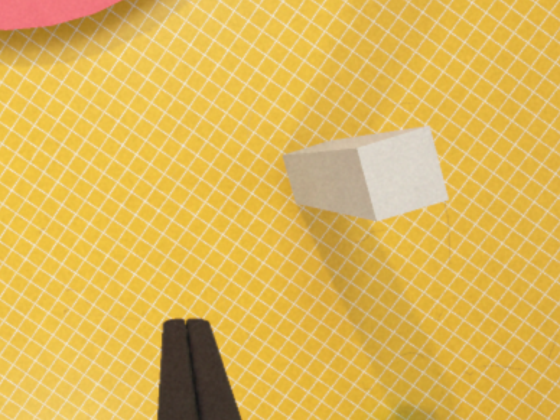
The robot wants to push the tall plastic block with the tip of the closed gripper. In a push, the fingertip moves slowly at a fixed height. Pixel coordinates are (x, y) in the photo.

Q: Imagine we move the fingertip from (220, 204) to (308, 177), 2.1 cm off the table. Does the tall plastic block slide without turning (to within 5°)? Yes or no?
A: Yes
